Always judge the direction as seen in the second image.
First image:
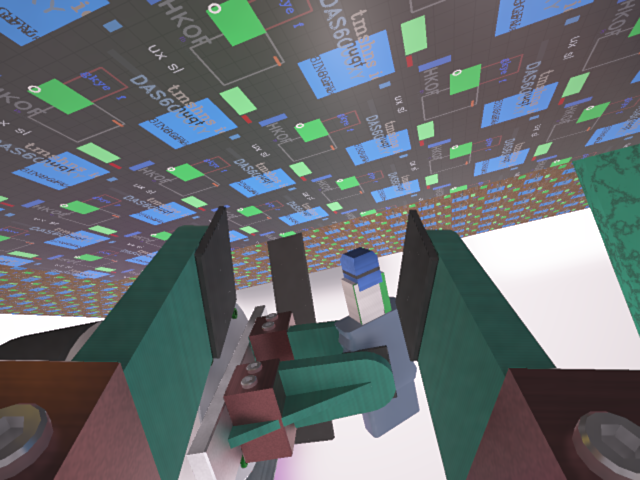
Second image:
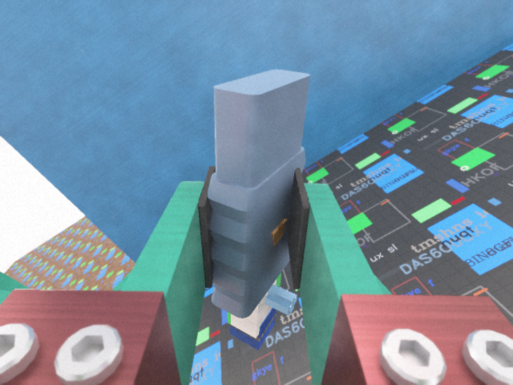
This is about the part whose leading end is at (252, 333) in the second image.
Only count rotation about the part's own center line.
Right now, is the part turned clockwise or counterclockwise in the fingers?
clockwise
